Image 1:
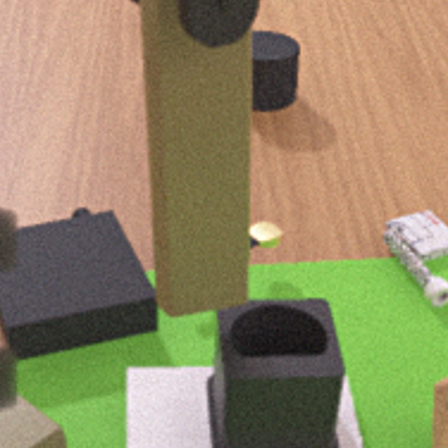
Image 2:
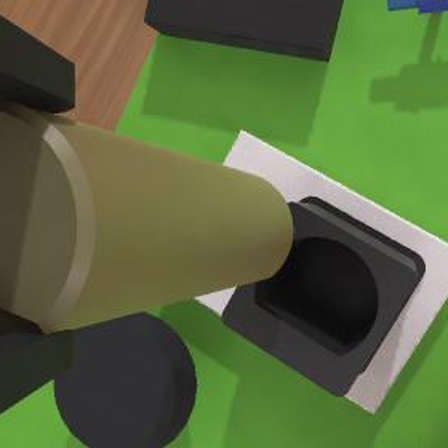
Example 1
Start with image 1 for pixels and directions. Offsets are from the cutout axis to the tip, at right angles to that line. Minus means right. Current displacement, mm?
21.6 mm
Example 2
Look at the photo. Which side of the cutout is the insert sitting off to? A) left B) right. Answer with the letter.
A
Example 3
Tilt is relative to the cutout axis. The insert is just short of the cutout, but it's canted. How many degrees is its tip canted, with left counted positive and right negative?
-2.2°
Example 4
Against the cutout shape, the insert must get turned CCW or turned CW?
CW
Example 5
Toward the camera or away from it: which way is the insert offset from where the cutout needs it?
Away
